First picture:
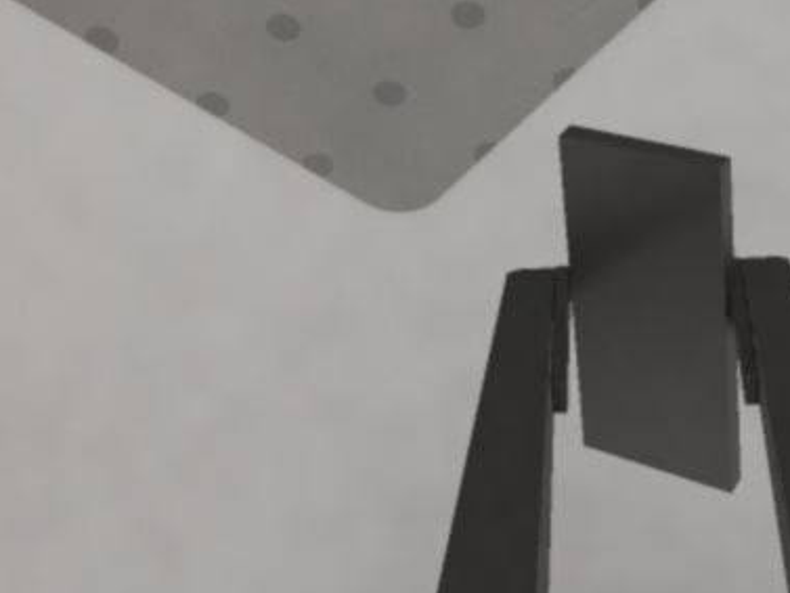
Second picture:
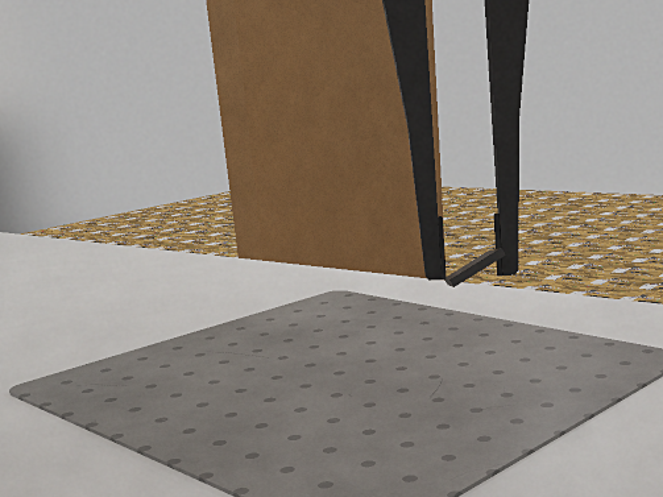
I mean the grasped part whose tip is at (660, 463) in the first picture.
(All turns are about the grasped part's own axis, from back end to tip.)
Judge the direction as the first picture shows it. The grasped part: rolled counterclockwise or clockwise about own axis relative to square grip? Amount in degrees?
clockwise, 28 degrees
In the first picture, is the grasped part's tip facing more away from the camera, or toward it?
away
